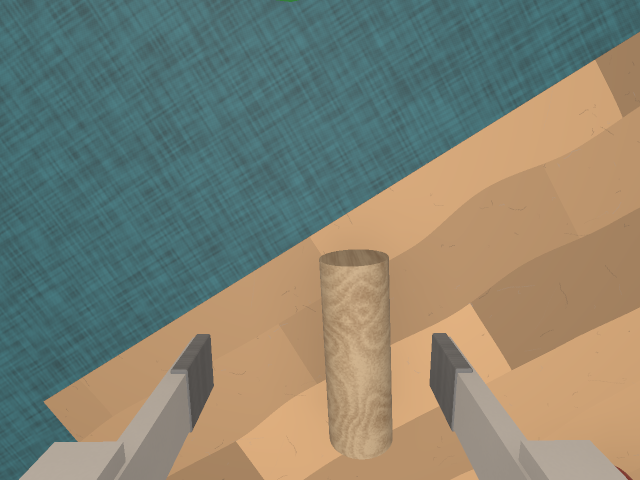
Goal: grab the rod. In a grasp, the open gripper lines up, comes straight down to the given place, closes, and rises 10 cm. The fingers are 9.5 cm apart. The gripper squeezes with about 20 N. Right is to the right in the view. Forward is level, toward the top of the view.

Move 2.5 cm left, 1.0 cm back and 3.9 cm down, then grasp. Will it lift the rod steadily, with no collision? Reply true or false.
false

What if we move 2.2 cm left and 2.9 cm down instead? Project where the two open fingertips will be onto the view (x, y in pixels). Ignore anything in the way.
(184, 331) and (370, 331)

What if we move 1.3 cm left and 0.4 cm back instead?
(182, 368) and (399, 367)
